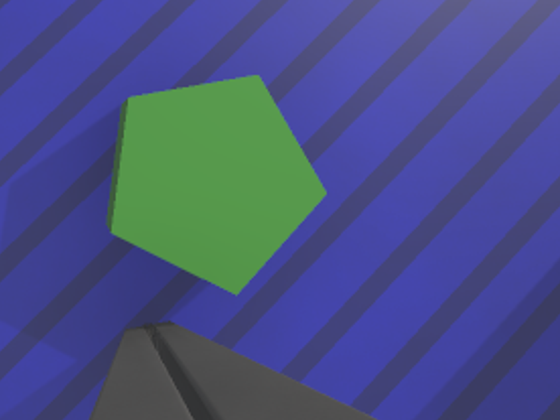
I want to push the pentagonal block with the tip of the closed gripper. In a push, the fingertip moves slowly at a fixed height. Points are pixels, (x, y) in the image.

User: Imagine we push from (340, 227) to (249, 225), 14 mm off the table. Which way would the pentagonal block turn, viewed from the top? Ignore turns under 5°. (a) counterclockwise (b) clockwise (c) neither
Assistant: b
